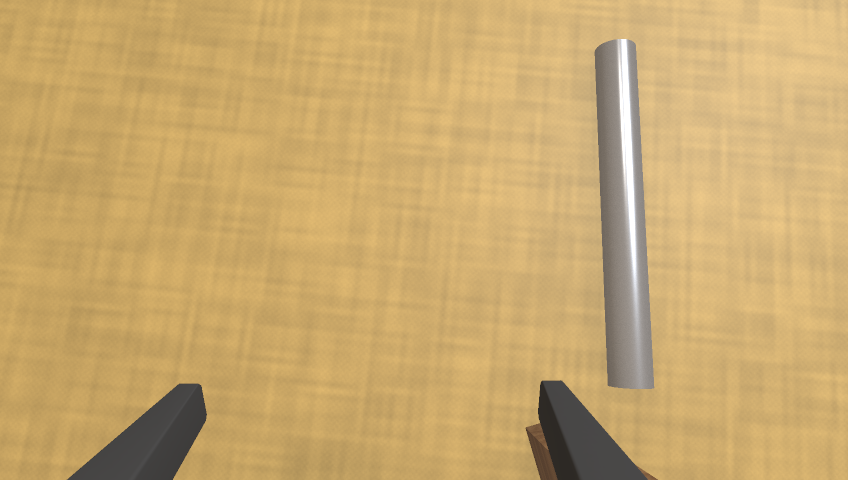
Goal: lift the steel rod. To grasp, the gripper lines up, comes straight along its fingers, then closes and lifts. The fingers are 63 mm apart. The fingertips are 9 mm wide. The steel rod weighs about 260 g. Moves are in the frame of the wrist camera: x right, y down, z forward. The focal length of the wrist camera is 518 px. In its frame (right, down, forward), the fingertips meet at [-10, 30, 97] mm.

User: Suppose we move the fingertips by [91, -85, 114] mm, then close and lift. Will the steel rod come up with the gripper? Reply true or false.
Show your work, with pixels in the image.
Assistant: Open fingertips: [544, 104] and [698, 103]
Their height above the table: 22 mm
Way in: clear.
Between the pads: nothing. They close 3 mm short of it.
Answer: false

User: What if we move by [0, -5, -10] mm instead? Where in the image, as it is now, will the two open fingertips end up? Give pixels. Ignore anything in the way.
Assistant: [178, 390] and [553, 387]

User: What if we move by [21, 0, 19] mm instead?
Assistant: [332, 373] and [612, 371]

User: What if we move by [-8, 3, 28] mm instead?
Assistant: [219, 378] and [480, 375]

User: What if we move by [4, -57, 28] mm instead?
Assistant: [271, 129] and [531, 127]
